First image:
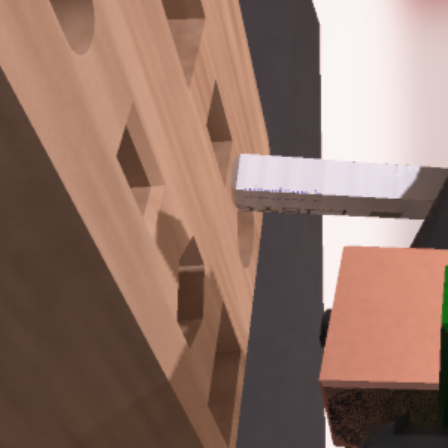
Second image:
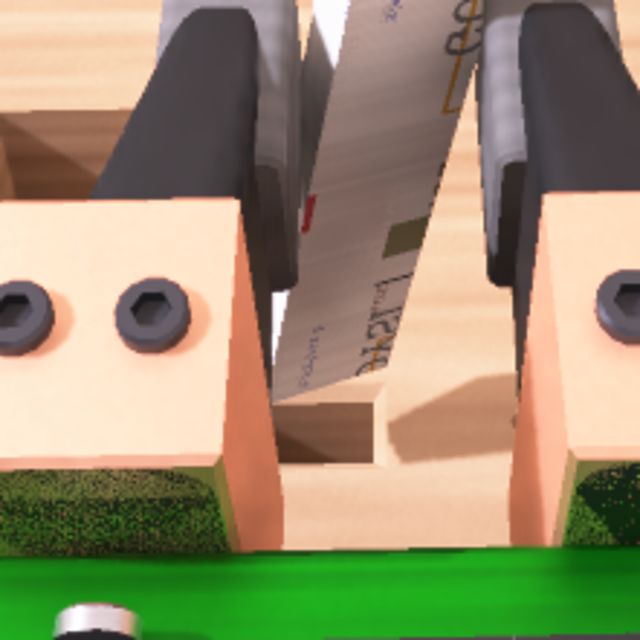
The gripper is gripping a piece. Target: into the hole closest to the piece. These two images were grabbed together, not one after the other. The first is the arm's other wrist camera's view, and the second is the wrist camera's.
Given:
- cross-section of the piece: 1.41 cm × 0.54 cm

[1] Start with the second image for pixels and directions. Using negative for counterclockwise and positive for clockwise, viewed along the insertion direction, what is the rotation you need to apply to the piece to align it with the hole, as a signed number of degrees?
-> +24°
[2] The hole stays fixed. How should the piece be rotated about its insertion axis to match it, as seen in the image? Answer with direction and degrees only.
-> clockwise 24 degrees
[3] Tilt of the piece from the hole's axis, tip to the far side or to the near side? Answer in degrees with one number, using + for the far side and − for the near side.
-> +1
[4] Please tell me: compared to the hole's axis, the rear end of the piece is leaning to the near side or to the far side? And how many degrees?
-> 1° to the near side
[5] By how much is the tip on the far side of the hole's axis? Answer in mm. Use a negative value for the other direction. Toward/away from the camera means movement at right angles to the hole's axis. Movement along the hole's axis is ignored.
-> -1.4
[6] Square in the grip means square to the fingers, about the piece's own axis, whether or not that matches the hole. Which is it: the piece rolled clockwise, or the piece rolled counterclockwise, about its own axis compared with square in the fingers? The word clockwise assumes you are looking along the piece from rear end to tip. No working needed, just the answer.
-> counterclockwise
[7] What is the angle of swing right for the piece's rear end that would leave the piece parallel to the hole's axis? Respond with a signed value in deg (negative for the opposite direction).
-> -10
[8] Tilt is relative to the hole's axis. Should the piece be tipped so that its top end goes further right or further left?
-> left
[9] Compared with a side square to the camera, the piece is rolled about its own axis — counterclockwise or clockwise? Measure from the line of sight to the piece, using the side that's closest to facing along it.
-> counterclockwise
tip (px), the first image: (232, 183)
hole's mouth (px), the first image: (143, 171)
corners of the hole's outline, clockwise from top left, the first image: (133, 115), (161, 186), (151, 225), (121, 155)
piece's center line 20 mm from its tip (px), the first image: (366, 190)
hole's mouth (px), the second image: (300, 425)
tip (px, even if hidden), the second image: (315, 369)
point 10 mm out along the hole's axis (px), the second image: (296, 374)
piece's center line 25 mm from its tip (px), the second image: (351, 220)
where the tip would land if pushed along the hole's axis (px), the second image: (320, 435)
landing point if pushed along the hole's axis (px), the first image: (145, 187)
